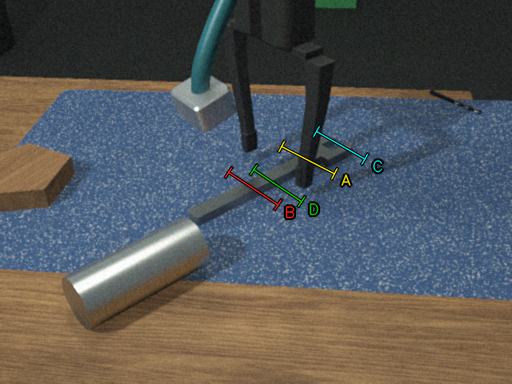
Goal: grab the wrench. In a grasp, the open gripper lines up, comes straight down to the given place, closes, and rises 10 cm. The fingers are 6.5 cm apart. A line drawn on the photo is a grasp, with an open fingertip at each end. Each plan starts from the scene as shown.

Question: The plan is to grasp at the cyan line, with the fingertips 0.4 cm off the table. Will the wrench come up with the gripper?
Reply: Yes.

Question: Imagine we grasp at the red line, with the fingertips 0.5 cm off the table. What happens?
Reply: It's held firmly, and lifts cleanly.
